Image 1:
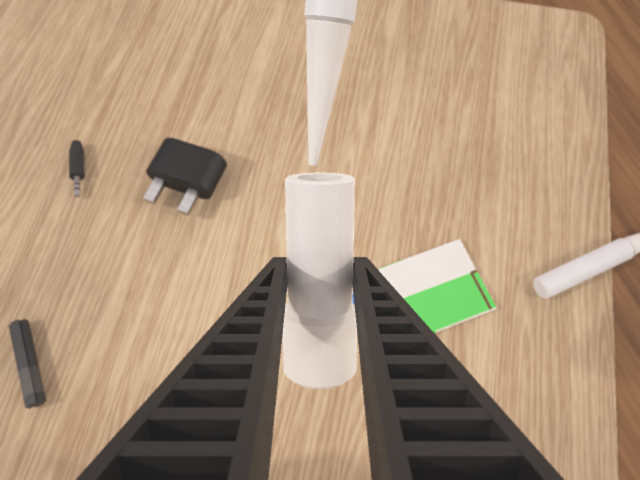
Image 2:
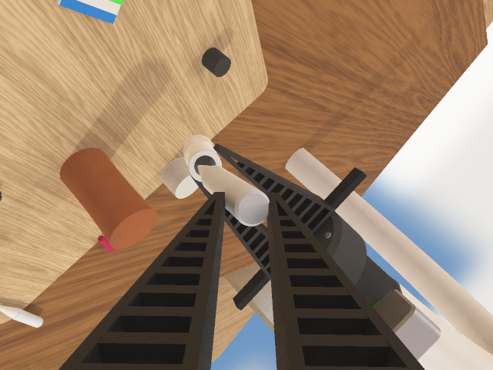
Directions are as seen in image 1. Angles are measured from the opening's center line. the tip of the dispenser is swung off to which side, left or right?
left
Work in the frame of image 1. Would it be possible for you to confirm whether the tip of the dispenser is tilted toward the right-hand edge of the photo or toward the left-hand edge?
It is tilted toward the left-hand edge.
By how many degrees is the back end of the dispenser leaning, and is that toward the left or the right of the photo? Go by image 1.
7°, toward the right.
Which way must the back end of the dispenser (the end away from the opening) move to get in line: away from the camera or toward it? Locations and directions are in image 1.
Away from the camera
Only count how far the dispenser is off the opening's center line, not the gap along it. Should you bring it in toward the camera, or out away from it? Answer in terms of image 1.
In toward the camera
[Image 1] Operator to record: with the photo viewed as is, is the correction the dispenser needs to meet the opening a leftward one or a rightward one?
Rightward
